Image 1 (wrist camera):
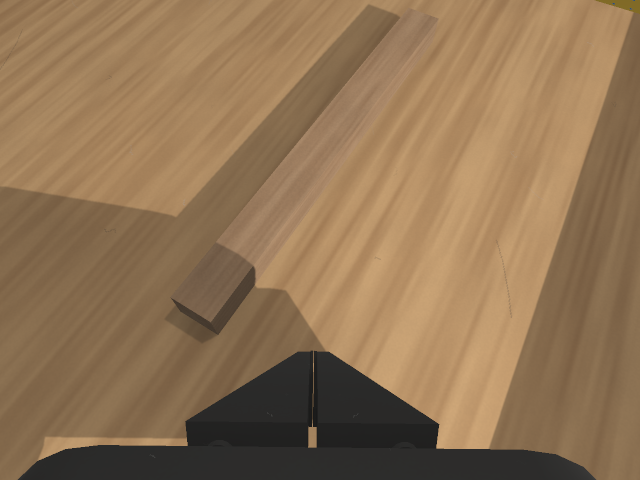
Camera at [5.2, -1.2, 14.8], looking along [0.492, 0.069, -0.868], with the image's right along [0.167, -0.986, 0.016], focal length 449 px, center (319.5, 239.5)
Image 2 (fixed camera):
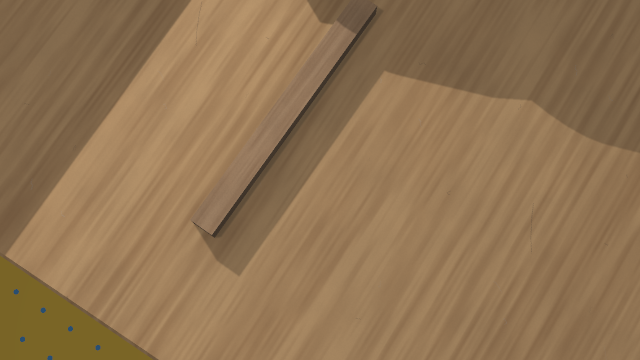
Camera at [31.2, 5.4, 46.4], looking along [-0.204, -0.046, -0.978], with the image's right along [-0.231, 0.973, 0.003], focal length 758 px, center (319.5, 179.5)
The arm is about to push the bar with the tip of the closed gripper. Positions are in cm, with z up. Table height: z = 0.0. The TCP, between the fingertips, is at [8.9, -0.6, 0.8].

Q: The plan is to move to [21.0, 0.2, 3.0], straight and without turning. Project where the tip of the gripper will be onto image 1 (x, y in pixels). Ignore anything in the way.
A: [346, 42]

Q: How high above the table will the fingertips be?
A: 3.0 cm

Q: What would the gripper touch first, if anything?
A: Nothing
